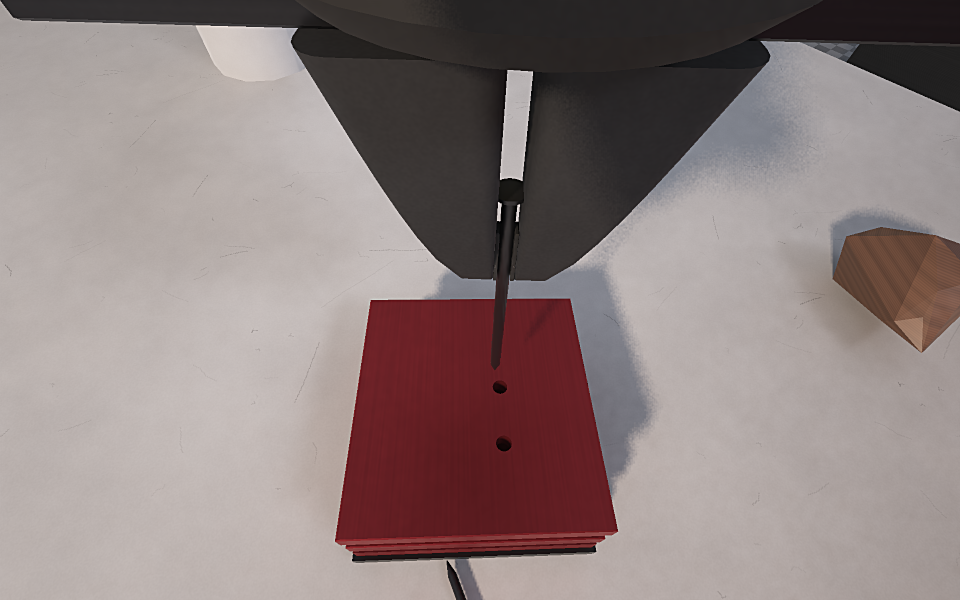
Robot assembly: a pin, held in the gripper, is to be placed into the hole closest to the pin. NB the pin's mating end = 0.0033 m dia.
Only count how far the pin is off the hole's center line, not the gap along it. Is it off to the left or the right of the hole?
left
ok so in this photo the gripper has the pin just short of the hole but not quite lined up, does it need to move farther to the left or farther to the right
farther to the right
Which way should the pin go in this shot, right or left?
It should go right.
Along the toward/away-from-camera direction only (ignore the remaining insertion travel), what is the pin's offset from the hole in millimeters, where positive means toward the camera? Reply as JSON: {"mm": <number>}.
{"mm": 1}
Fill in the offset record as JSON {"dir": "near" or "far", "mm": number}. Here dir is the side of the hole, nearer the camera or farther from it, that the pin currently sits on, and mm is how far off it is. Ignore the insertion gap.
{"dir": "near", "mm": 1}
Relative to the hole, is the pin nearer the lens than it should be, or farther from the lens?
Nearer
